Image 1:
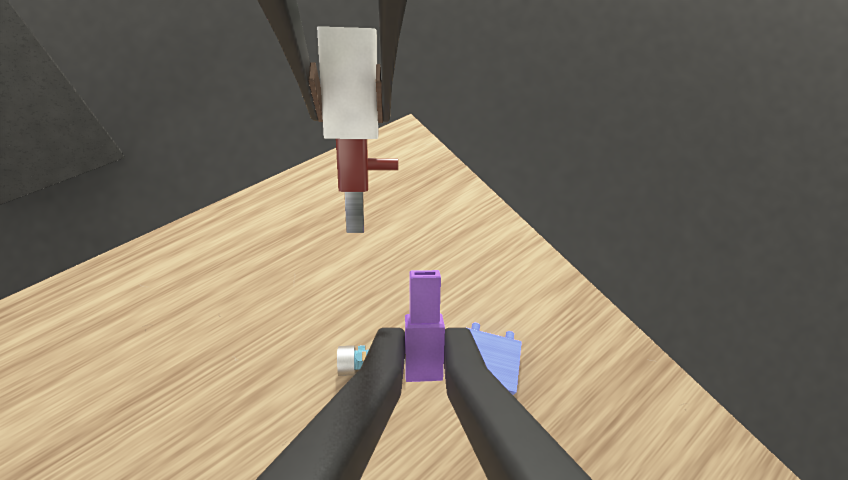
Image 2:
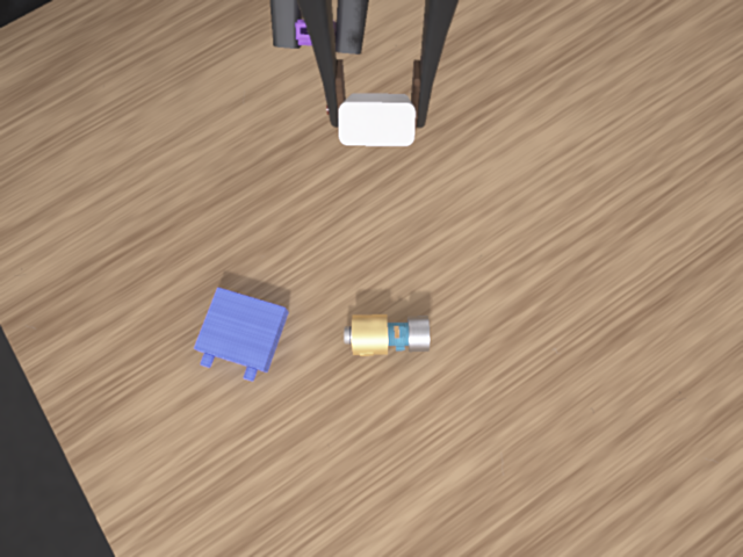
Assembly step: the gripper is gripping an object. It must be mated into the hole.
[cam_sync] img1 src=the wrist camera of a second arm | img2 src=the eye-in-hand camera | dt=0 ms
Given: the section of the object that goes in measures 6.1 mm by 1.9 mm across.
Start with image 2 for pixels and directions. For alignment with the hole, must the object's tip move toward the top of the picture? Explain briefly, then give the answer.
Leading end at (379, 101), hole at (310, 30)
Gap along the axis ≈ 6.3 mm
Pushed straight in, it lands at (379, 100)
Its miss has a component of 69.4 px toward the bottom of the picture
Scale that way ≈ 3.25 px/mm
Offset = 69.4 / 3.25 = 21.4 mm
=> yes
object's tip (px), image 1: (355, 232)
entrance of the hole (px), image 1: (425, 273)
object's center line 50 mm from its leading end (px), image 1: (349, 75)
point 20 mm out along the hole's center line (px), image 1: (425, 210)
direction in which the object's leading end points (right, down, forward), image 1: [-0.02, 0.94, 0.34]
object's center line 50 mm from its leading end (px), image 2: (377, 118)
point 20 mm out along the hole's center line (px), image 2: (302, 28)
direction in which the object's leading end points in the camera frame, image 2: [0.02, -0.36, 0.93]
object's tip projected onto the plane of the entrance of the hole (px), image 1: (356, 249)

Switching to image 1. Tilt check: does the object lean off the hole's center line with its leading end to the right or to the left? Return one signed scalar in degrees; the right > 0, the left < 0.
-1
